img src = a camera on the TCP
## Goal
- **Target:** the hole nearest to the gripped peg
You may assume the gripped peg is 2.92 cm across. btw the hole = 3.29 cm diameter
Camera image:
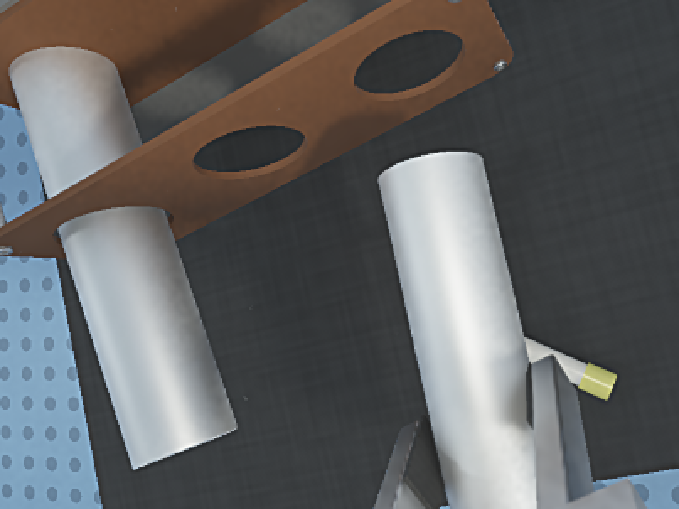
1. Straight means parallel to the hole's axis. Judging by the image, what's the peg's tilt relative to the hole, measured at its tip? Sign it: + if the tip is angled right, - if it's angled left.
9°
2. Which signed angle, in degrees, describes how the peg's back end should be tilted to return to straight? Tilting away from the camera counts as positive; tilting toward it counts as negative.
-2°
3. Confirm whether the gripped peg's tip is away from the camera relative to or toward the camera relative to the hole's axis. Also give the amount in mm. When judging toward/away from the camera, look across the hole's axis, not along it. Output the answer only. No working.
away, 1.2 mm
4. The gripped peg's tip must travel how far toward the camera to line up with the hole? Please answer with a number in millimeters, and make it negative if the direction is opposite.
+1.2
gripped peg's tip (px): (431, 171)
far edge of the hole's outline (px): (420, 94)
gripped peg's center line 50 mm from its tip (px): (471, 348)
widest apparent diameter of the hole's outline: 118 px
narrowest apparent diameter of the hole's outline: 60 px
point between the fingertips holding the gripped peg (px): (486, 408)
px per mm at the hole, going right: 3.6
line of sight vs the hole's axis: 62 degrees
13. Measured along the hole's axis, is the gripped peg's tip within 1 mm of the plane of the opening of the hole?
no
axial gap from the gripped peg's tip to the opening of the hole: 29.3 mm
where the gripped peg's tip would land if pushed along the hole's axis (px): (393, 77)
